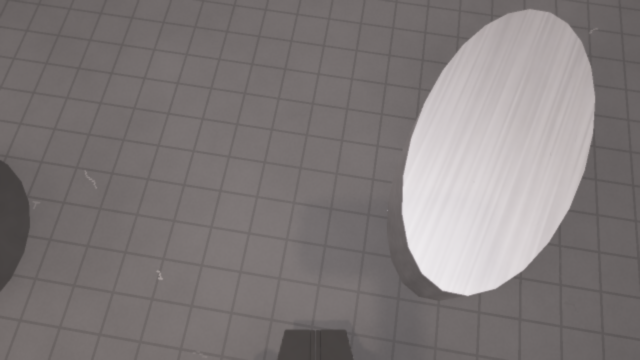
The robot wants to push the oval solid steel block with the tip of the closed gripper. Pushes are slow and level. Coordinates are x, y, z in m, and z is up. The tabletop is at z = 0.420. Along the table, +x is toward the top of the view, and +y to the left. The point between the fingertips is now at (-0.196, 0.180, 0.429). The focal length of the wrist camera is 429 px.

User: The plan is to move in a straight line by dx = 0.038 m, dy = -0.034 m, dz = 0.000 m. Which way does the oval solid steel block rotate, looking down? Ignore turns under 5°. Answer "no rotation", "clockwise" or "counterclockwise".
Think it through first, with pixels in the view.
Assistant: The push goes from (315, 358) to (416, 235).
In the view, it goes mostly up.
The center of mass is at (485, 153). Projected to the push's height, it's at (479, 159).
The push's line passes through the center of mass.
Pushing up, through the center of mass, slides it with almost no turn.
Answer: no rotation

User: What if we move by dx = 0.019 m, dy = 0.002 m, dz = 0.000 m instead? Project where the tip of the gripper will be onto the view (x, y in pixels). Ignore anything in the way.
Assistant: (307, 293)
